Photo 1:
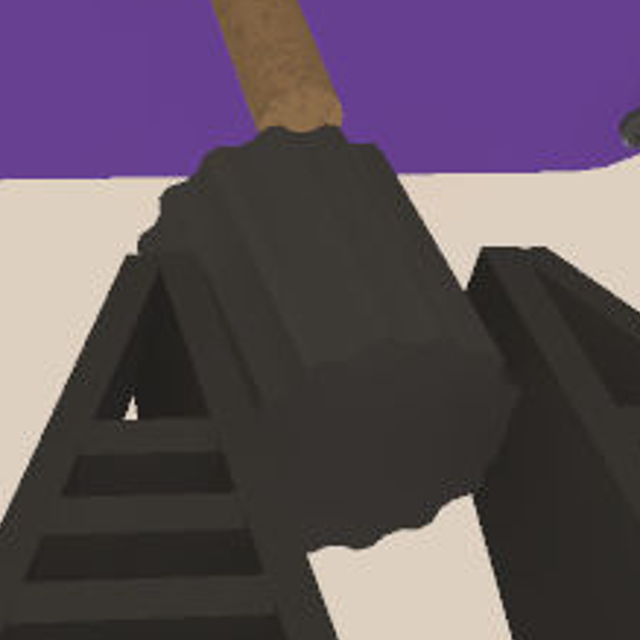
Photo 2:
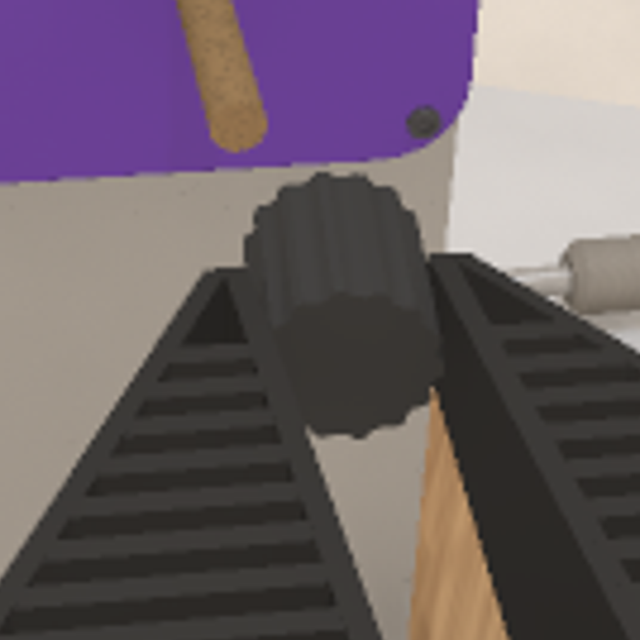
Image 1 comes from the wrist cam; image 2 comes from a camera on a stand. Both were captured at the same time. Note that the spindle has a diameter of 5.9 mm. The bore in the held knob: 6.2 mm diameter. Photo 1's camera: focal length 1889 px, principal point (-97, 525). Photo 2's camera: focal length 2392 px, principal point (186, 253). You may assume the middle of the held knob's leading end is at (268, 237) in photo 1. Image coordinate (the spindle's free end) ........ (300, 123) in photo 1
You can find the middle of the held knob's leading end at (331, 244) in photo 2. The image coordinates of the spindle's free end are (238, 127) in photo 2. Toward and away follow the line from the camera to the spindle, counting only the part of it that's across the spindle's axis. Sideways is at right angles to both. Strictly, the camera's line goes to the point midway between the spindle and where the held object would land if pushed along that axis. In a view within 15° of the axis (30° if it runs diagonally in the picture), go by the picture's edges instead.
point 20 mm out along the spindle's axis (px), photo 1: (373, 311)
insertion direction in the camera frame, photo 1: [-0.09, -0.73, 0.68]
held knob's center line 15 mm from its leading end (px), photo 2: (346, 340)
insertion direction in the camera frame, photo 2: [-0.13, -0.58, 0.80]
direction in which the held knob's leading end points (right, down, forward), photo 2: [-0.04, -0.59, 0.81]
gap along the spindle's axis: 17 mm
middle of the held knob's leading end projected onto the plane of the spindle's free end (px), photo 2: (302, 150)
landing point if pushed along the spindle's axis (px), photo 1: (215, 84)

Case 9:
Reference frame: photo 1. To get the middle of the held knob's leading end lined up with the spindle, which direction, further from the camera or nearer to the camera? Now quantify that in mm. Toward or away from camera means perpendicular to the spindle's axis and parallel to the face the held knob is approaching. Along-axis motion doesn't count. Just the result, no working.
further, 6 mm

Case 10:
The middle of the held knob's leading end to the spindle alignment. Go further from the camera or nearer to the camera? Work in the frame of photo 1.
further

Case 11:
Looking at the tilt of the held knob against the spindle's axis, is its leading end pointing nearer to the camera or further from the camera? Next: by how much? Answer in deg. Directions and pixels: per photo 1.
nearer, 2°

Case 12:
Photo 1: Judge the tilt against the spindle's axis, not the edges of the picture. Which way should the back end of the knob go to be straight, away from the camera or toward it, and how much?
Toward the camera, 2 degrees.

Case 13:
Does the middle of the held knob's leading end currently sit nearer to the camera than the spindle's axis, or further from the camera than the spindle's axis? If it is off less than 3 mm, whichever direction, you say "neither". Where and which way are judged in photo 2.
further

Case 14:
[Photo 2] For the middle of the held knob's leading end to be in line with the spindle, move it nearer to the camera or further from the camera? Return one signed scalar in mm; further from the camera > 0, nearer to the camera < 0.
-5

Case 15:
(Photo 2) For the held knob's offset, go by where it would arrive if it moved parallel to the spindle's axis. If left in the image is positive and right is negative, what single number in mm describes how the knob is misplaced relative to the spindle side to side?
-6 mm

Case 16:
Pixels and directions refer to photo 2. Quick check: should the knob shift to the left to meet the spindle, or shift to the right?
It should shift to the left.
